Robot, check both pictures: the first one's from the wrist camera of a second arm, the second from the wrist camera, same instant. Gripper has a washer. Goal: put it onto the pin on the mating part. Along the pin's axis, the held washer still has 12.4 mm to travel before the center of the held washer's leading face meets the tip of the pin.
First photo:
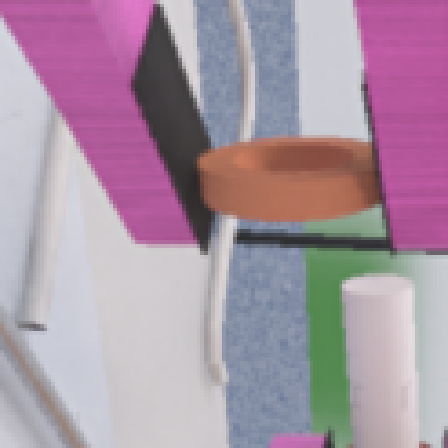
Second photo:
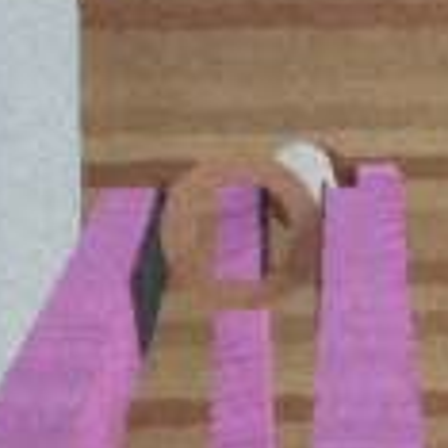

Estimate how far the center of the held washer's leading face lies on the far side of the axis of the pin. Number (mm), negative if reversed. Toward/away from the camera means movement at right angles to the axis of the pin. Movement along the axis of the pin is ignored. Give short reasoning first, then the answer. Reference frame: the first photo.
Leading end at (299, 195), pin at (377, 284)
Gap along the axis ≈ 12.4 mm
Pushed straight on, it lands at (309, 305)
Its miss has a component of 18.1 px closer to the camera
Scale that way ≈ 2.5 px/mm
Offset = 18.1 / 2.5 = 7.2 mm
So: -7.2
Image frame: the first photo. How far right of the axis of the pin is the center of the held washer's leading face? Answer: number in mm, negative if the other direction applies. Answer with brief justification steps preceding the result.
Leading end at (299, 195), pin at (377, 284)
Gap along the axis ≈ 12.4 mm
Pushed straight on, it lands at (309, 305)
Its miss has a component of 69.7 px left
Scale that way ≈ 8.52 px/mm
Offset = 69.7 / 8.52 = 8.2 mm
So: -8.2
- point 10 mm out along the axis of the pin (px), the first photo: (372, 201)
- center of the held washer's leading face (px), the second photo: (244, 230)
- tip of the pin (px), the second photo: (301, 173)
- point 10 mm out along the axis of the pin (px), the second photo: (297, 165)
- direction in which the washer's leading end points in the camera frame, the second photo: [-0.02, -0.04, 1.00]
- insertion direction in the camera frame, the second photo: [-0.02, 0.03, 1.00]
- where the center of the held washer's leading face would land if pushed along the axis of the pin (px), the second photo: (254, 234)
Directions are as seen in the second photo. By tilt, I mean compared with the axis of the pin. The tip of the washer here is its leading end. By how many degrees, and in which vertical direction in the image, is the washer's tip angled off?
4° up
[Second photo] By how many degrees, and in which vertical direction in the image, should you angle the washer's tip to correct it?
4° down
